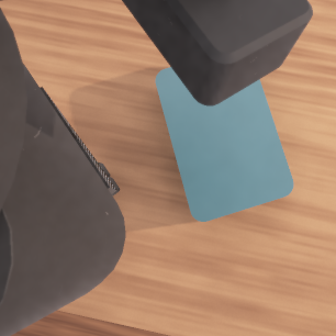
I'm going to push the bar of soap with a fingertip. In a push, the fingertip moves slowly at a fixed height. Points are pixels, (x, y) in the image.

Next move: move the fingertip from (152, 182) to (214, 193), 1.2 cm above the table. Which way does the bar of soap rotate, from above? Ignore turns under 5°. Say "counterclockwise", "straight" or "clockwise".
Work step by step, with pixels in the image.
In the image, it goes mostly right.
The center of mass is at (223, 134).
The push's line passes below the center of mass.
Pushing right, below the center of mass, turns it counterclockwise.
Answer: counterclockwise
